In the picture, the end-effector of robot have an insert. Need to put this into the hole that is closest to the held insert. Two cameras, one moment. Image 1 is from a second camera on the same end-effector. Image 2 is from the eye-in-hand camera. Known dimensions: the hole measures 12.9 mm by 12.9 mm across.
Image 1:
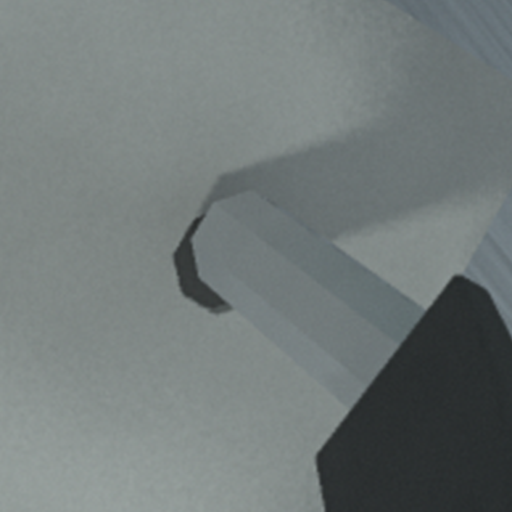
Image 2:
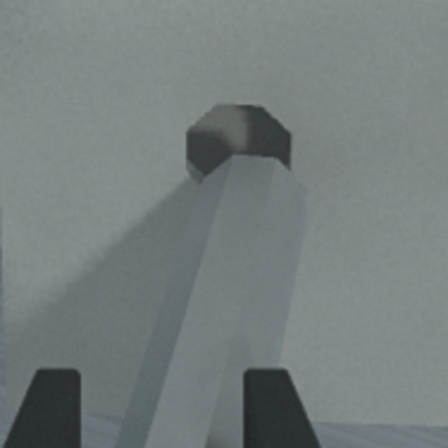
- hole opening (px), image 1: (225, 260)
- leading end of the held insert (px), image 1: (241, 242)
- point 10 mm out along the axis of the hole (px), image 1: (251, 280)
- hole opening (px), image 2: (238, 152)
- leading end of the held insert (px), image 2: (254, 203)
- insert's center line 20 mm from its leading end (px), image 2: (230, 294)
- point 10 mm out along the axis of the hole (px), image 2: (237, 196)
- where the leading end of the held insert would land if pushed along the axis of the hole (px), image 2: (254, 176)
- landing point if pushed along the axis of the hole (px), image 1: (225, 231)
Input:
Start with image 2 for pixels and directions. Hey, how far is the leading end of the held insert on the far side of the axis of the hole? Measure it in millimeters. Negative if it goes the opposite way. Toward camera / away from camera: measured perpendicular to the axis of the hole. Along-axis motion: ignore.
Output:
3.2
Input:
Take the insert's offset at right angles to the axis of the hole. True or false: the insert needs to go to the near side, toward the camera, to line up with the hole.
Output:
True
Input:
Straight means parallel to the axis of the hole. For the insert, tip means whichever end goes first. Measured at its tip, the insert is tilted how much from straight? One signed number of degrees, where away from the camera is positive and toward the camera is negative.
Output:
+2°
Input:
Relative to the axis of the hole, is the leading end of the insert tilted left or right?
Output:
right
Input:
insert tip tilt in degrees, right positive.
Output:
7
